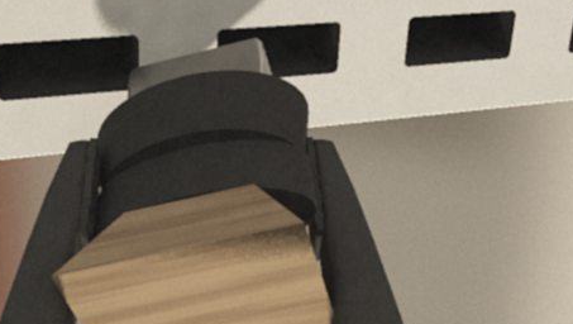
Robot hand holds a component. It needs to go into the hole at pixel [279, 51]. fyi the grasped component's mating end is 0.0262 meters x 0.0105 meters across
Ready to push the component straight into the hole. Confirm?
Not yet. Swing the component's rear end 15° to the right and 16° toward the top of the picture, pivoting on its tip. Roll it 20° clockwise, as seen from its rear end. Shift the component 18 mm to the right and 1 mm toward the top of the picture. Then guide it straight in.
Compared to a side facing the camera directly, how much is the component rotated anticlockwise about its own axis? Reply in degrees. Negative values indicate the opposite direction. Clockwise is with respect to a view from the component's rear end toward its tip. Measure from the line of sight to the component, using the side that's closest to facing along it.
+17
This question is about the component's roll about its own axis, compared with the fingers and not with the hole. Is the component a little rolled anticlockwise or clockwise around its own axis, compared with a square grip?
Anticlockwise
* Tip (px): (202,73)
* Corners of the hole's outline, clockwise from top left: (217,29), (341,21), (337,72), (215,83)
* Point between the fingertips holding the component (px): (201,152)
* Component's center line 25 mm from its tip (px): (202,159)
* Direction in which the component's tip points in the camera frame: [-0.03, -0.60, 0.80]
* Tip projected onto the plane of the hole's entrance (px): (194,63)
